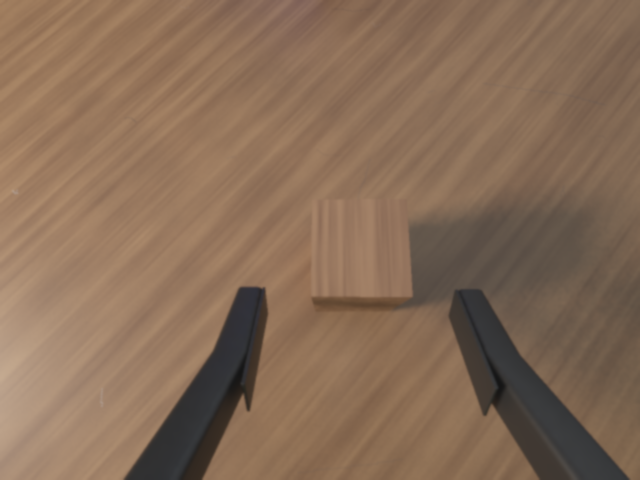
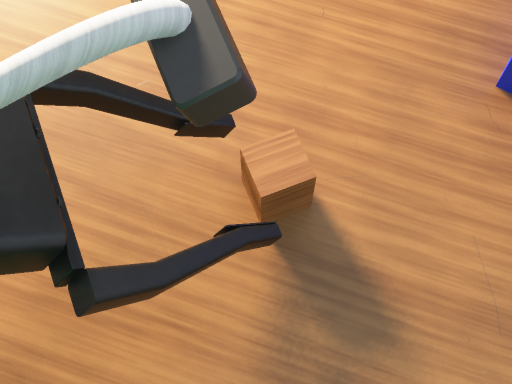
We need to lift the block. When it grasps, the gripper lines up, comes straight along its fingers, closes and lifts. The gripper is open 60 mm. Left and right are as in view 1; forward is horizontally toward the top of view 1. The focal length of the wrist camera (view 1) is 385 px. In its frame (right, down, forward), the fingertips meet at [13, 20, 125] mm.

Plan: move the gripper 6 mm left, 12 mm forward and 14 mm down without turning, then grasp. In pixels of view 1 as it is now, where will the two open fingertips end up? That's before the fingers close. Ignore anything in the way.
[256, 272] and [419, 274]

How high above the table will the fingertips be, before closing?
25 mm

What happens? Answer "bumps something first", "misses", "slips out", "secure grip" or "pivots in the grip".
secure grip

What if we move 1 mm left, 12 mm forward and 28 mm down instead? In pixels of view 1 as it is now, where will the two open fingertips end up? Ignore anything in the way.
[275, 278] and [424, 279]

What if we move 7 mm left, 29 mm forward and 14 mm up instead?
[241, 202] and [434, 203]
